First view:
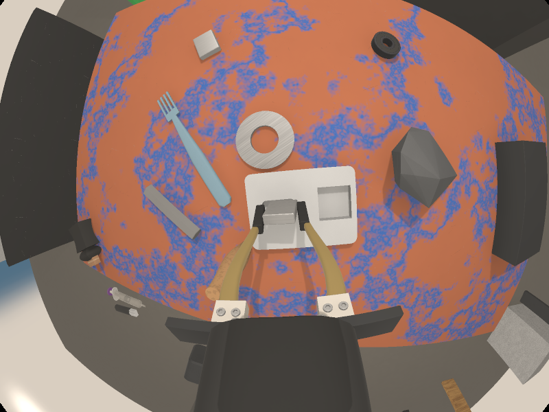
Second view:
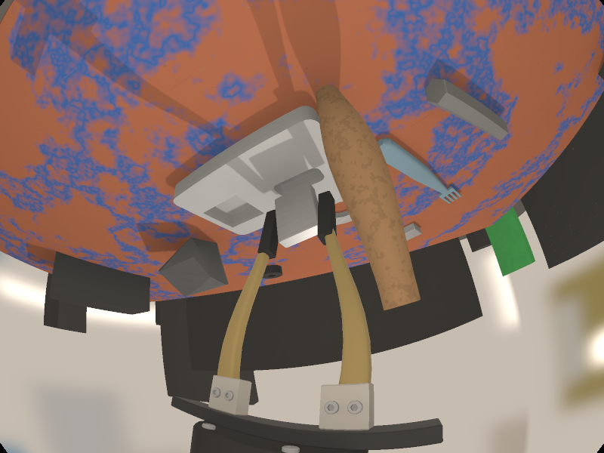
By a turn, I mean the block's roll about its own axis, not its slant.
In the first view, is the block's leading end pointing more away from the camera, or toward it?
Away
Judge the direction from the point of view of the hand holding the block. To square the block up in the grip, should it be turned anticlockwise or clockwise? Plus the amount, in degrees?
Clockwise, 1 degree
